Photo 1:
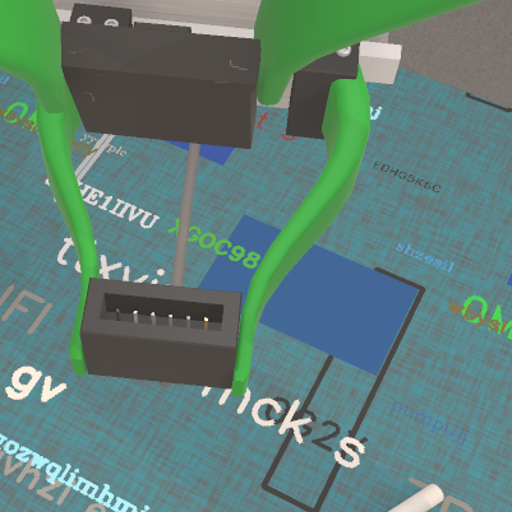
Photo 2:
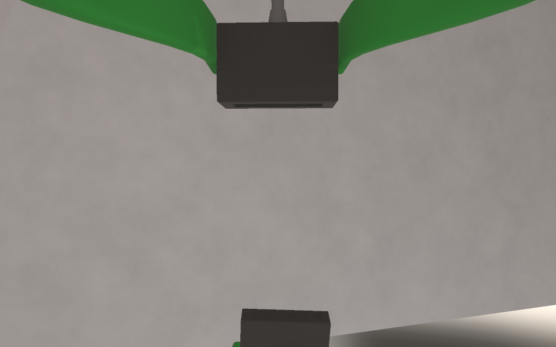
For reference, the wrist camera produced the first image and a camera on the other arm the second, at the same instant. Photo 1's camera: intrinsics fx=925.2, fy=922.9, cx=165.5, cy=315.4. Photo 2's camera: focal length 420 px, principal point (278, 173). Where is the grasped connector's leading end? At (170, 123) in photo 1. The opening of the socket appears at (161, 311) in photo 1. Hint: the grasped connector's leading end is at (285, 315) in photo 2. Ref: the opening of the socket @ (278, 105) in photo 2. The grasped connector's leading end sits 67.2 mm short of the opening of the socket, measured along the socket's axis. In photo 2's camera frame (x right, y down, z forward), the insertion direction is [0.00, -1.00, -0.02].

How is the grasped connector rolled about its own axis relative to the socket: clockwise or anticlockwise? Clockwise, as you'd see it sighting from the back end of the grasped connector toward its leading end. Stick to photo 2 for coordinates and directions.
Clockwise
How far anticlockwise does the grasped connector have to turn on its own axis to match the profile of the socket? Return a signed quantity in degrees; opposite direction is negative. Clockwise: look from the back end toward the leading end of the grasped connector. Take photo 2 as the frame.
+3
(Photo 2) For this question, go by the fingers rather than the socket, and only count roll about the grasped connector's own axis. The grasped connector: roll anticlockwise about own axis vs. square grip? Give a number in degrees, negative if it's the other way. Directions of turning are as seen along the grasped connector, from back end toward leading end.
-11
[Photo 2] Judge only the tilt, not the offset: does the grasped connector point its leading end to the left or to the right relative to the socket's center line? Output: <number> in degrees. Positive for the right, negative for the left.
+3
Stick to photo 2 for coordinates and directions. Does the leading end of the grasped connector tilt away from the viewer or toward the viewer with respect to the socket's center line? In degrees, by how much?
15° toward
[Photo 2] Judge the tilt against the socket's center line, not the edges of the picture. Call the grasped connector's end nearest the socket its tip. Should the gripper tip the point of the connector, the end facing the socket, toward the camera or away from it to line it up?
Away from it
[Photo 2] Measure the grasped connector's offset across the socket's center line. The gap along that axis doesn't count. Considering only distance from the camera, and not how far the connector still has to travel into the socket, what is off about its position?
It is too close to the camera
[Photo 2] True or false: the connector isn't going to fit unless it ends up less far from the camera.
False
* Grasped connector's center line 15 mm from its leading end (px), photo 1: (162, 80)
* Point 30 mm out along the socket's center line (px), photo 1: (159, 243)
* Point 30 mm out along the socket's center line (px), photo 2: (278, 199)
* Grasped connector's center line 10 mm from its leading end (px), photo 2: (284, 342)
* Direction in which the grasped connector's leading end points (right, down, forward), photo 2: [0.04, -0.96, -0.27]
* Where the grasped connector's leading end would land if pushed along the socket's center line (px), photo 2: (285, 105)
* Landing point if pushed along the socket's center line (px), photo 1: (172, 309)
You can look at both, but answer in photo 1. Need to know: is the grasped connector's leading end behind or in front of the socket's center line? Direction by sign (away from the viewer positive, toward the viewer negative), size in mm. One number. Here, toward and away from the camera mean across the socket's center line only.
+0.5
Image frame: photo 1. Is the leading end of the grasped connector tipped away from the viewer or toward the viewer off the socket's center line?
Away
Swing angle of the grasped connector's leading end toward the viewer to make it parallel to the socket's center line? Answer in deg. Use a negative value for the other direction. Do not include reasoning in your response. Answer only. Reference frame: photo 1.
+14
